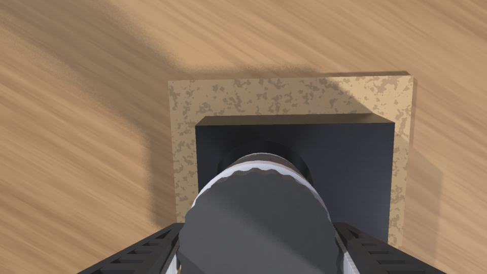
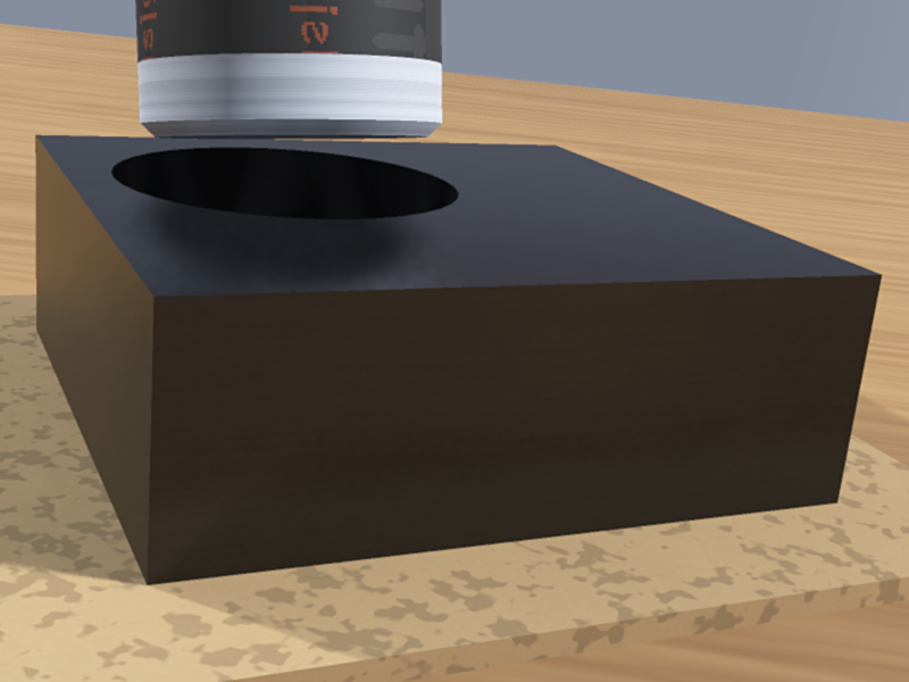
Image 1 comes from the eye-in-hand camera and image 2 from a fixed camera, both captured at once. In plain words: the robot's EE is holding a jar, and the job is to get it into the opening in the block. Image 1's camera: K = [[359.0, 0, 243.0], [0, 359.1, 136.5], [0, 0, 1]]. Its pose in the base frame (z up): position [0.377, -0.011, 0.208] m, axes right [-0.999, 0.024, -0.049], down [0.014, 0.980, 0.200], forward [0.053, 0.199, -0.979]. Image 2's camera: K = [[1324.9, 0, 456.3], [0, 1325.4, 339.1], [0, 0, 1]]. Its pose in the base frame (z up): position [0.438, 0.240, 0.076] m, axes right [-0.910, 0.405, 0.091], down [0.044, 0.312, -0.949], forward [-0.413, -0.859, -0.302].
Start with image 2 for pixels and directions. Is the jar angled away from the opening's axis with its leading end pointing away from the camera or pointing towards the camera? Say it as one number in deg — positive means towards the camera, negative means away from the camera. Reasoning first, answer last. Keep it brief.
Leading end at [293, 137]
10 mm back along its center line: [292, 68]
If it were straight, that would be at [297, 68]
The difference has a component of 1.5 px away from the camera
At about 0.81 px/mm, that's 1.5 / 0.81 = 1.9 mm
Its rear end leans asin(1.9 / 10) = 11° that way, so its leading end points towards the camera
=> +11
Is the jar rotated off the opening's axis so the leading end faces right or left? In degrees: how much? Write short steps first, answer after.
Leading end at [293, 137]
10 mm back along its center line: [292, 68]
If it were straight, that would be at [297, 68]
The difference has a component of 5.1 px left
At about 6.91 px/mm, that's 5.1 / 6.91 = 0.7 mm
Its rear end leans asin(0.7 / 10) = 4° that way, so its leading end points right
=> right, 4°
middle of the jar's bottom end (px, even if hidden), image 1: [262, 197]
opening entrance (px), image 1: [261, 190]
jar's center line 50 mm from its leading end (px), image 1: [259, 222]
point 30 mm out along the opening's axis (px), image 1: [262, 215]
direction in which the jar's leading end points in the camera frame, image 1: [0.07, 0.00, 1.00]
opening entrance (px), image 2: [288, 179]
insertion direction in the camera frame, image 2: [-0.09, 0.95, 0.30]
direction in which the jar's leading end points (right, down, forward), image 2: [0.00, 0.99, 0.13]
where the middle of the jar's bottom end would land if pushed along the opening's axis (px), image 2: [291, 181]
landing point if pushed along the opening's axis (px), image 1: [262, 193]
